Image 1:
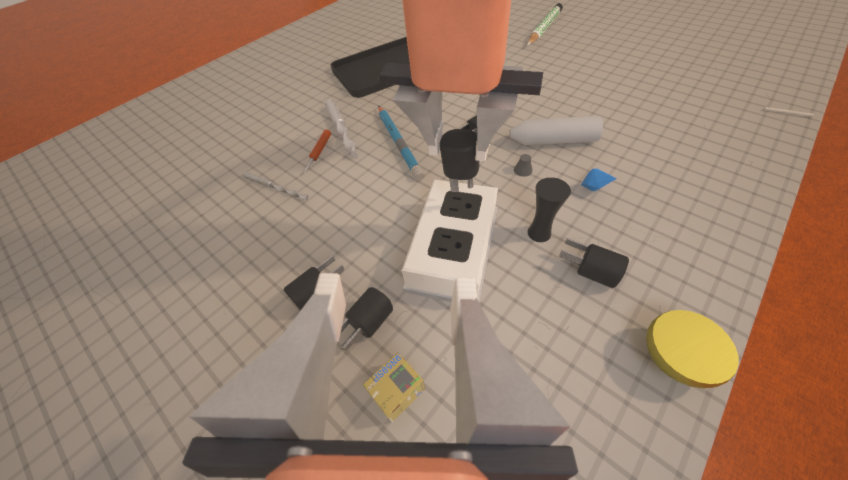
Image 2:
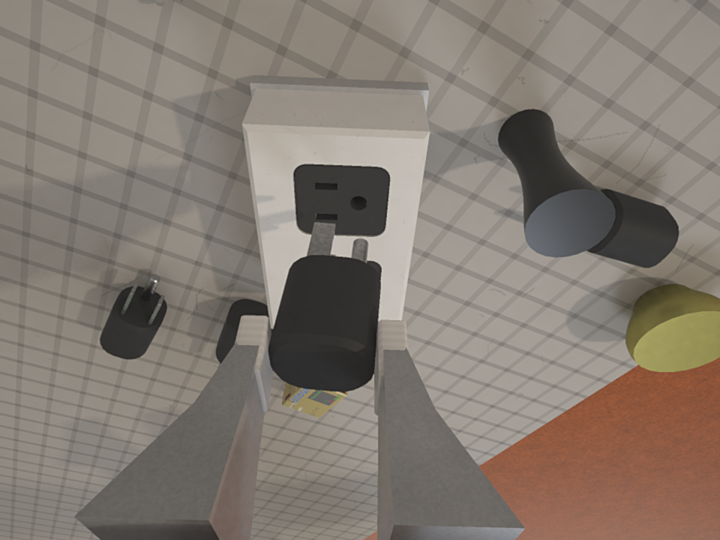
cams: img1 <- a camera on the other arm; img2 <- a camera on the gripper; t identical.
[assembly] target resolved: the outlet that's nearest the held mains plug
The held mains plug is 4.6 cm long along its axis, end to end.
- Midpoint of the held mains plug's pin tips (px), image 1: [463, 186]
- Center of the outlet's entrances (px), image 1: [461, 204]
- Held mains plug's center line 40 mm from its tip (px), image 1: [459, 145]
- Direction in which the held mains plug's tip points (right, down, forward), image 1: [0.16, 0.58, 0.80]
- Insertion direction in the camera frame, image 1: [0.08, 0.59, 0.80]
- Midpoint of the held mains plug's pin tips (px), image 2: [342, 241]
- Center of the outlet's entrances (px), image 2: [341, 202]
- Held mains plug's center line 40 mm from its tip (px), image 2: [323, 348]
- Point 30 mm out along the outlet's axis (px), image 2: [337, 262]
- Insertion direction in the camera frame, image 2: [0.01, -0.69, 0.72]
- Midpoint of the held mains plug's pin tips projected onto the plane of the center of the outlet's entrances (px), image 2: [344, 200]
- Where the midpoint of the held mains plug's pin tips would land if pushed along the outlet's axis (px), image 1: [462, 204]
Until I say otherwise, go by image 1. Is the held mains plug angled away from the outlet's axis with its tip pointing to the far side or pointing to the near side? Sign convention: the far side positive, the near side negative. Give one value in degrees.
1
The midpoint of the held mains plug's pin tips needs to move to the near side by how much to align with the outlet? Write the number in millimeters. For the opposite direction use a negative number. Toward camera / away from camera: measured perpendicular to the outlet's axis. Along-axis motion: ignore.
0.6
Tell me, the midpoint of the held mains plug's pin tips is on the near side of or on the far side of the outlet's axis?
Far side
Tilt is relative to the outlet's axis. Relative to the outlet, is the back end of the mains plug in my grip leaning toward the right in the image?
No
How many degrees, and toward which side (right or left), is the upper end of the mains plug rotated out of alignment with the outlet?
5° to the left
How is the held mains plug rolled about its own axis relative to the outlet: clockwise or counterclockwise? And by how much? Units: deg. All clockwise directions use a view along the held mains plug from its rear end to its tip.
0°
